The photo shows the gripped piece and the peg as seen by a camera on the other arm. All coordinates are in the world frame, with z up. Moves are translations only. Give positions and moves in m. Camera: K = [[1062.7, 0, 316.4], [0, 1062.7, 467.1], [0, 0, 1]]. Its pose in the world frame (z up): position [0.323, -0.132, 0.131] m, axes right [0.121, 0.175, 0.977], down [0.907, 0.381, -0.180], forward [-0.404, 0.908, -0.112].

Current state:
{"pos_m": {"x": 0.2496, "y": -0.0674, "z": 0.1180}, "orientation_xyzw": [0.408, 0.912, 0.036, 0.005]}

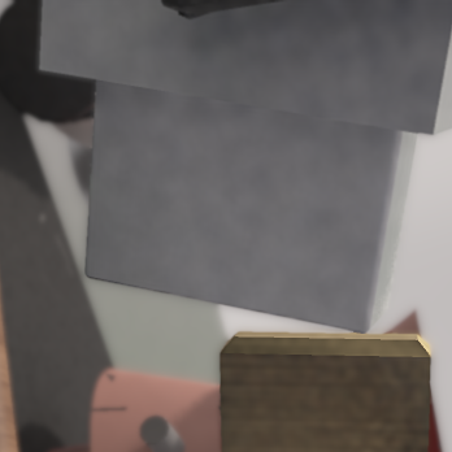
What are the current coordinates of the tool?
{"x": 0.2496, "y": -0.0674, "z": 0.1180}

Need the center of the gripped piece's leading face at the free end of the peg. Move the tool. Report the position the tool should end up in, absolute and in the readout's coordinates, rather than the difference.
{"x": 0.2495, "y": -0.0571, "z": 0.1245}

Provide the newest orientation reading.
[0.408, 0.912, 0.036, 0.005]
